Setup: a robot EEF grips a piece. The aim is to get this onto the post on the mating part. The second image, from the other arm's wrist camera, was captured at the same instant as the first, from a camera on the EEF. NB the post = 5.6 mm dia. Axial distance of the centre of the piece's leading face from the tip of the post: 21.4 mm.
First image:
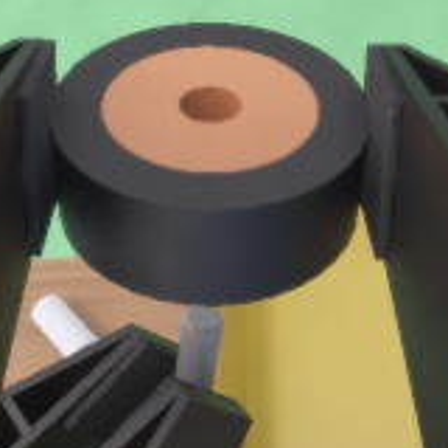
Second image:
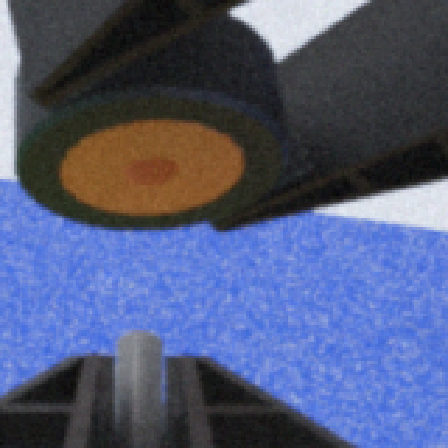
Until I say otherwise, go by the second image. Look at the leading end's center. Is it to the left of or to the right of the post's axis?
Right
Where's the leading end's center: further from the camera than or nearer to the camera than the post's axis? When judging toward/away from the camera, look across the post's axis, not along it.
Nearer
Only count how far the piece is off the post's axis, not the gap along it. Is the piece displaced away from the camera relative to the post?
No
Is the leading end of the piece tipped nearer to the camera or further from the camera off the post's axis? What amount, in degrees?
Further, 5°
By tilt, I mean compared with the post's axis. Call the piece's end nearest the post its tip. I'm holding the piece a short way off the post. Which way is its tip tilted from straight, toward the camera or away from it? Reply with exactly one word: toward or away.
away
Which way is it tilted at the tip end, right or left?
right
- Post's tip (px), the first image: [204, 316]
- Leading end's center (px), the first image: [208, 203]
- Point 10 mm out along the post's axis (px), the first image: [213, 260]
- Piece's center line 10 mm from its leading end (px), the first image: [209, 131]
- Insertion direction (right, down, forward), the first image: [-0.14, 0.80, 0.59]
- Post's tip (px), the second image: [140, 338]
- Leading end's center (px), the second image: [152, 171]
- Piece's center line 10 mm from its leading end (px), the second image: [148, 105]
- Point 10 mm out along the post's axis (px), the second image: [141, 263]
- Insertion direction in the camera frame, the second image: [0.00, 0.94, -0.34]
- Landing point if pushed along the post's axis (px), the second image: [150, 326]
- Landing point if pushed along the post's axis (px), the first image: [189, 330]
